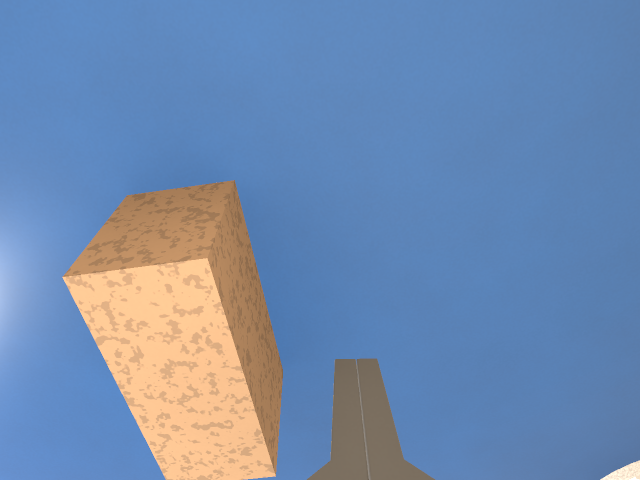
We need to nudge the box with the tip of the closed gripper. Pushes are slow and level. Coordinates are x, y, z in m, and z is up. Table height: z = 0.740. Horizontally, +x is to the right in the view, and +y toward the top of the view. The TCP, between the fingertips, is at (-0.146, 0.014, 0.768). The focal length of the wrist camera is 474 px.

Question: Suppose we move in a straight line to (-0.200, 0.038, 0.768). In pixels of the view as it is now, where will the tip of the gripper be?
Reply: (119, 299)

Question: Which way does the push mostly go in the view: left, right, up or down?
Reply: left

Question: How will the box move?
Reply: It slides, and turns counterclockwise by about 40° (seen from above).

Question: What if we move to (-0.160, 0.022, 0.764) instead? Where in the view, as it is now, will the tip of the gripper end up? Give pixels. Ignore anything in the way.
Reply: (298, 338)
